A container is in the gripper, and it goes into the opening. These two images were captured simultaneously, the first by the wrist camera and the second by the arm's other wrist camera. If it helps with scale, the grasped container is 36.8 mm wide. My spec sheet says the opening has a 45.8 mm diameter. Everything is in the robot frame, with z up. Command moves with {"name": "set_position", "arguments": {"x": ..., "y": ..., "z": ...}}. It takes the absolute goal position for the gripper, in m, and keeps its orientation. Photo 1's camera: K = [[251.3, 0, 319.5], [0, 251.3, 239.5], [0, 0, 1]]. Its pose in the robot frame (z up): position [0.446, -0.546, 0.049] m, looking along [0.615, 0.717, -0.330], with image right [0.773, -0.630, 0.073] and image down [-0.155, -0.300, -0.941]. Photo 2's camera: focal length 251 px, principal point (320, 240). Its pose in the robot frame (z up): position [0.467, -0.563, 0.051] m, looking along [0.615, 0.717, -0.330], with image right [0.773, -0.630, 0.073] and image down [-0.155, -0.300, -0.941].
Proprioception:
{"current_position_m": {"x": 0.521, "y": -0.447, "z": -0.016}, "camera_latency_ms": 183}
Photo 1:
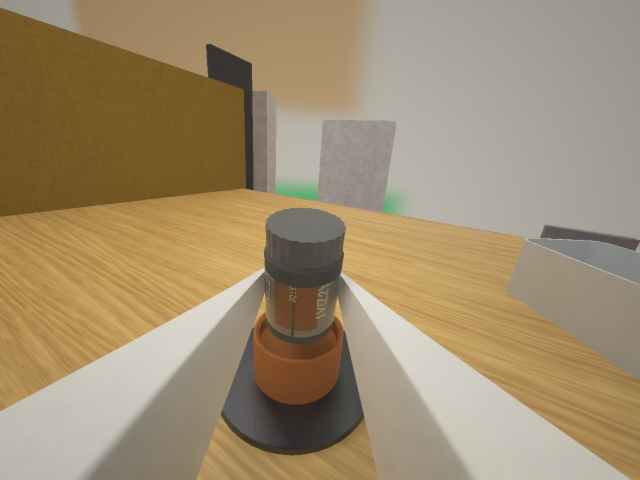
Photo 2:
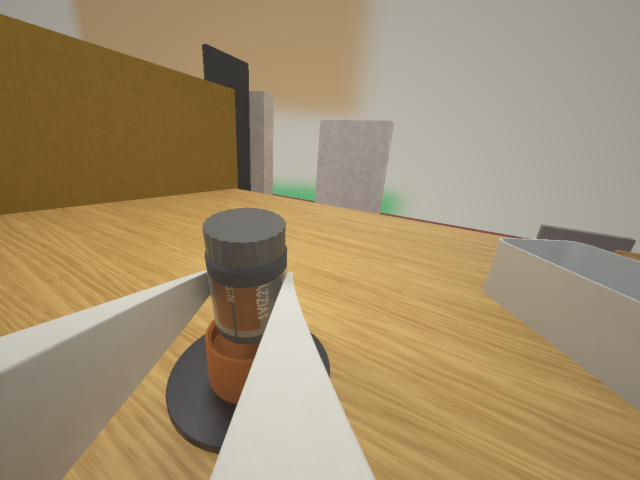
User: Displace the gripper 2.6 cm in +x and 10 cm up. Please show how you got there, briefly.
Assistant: Now at {"x": 0.521, "y": -0.447, "z": -0.016}
Move by {"x": 0.026, "y": 0.000, "z": 0.100}
x: 0.521 + 0.026 = 0.547
y: -0.447 + 0.000 = -0.447
z: -0.016 + 0.100 = 0.084
Answer: {"name": "set_position", "arguments": {"x": 0.547, "y": -0.447, "z": 0.084}}
